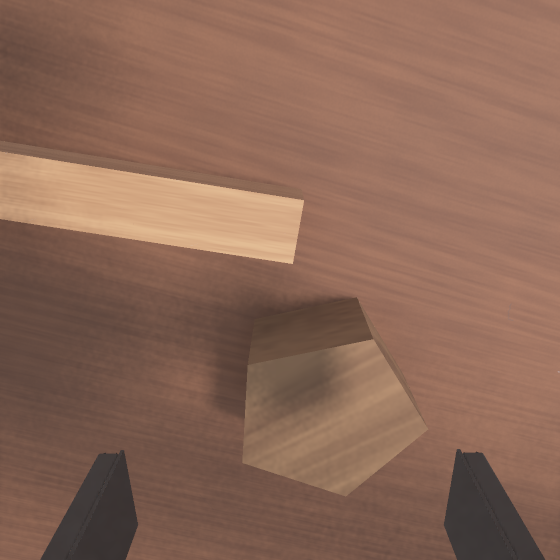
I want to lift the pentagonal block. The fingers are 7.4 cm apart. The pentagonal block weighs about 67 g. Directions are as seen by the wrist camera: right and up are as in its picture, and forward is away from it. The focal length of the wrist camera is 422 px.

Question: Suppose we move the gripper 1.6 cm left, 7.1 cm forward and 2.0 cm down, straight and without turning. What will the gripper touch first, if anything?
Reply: The pentagonal block

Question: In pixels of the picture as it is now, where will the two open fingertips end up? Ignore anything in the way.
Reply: (153, 451) and (337, 450)

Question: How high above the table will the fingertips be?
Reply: 2.5 cm

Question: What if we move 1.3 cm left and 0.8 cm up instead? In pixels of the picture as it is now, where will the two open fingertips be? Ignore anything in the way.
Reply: (76, 455) and (393, 454)

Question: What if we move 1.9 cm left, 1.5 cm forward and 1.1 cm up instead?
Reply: (81, 420) and (356, 419)

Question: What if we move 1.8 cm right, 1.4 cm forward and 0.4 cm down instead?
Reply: (216, 475) and (495, 475)

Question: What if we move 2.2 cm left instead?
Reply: (37, 488) and (354, 488)
